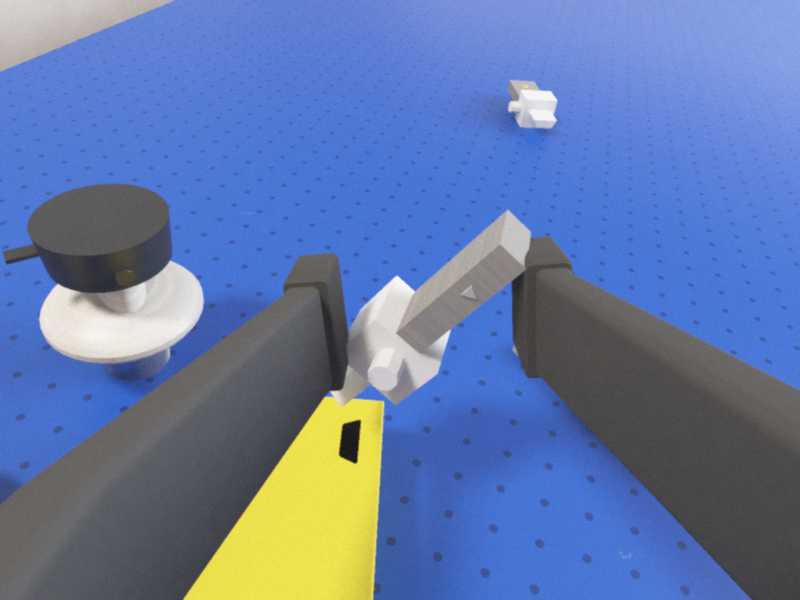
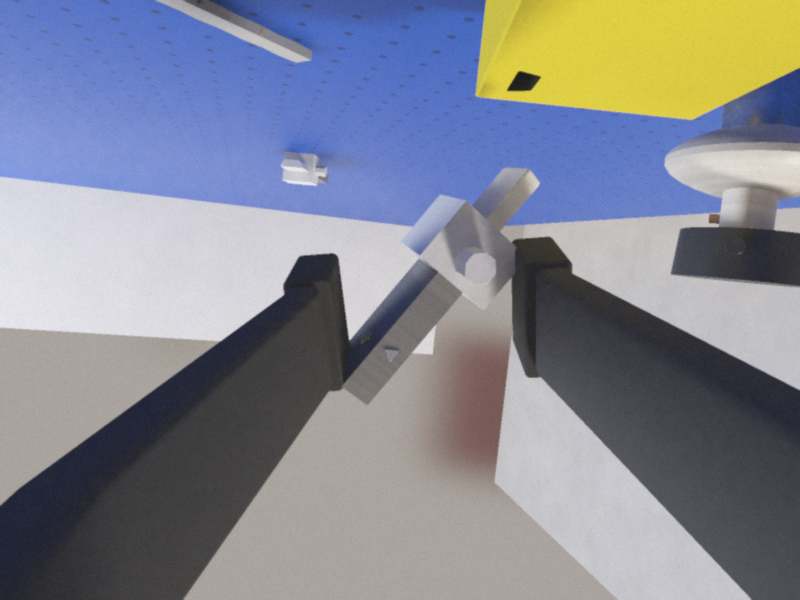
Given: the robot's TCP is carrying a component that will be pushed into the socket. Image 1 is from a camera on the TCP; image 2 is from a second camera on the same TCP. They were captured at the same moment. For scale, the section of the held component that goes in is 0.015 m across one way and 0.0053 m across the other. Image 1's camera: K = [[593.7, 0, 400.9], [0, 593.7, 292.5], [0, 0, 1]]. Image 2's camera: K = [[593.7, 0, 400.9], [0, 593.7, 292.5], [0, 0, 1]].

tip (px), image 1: [343, 383]
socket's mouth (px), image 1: [349, 440]
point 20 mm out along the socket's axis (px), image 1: [352, 395]
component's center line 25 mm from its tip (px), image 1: [402, 333]
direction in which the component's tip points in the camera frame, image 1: [-0.64, 0.57, 0.52]
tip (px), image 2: [523, 175]
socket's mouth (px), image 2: [524, 82]
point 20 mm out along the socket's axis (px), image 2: [513, 172]
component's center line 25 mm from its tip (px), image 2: [453, 257]
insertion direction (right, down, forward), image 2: [0.10, -0.99, -0.06]
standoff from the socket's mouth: 19.9 mm
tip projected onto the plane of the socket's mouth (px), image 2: [533, 88]
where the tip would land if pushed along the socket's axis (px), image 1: [340, 429]

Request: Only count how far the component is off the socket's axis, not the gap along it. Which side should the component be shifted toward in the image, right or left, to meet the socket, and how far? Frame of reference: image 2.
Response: Left, 2.3 mm

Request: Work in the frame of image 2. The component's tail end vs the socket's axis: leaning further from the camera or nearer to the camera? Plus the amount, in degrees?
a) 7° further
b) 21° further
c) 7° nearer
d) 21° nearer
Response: c

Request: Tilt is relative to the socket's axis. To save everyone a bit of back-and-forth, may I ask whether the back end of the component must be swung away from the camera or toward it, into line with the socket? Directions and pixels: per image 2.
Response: Away

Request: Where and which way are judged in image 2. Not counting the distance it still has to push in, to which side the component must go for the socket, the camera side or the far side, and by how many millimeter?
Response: To the camera side, 4.1 mm.

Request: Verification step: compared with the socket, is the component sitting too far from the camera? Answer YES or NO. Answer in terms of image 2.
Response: YES

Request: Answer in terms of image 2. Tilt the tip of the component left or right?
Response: Left

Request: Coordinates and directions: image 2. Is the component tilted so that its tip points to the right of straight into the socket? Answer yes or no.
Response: yes

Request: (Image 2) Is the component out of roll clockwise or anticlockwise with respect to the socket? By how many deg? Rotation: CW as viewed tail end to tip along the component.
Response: clockwise, 16°

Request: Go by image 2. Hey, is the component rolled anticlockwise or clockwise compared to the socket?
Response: clockwise

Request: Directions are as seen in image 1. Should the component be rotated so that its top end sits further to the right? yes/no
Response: no
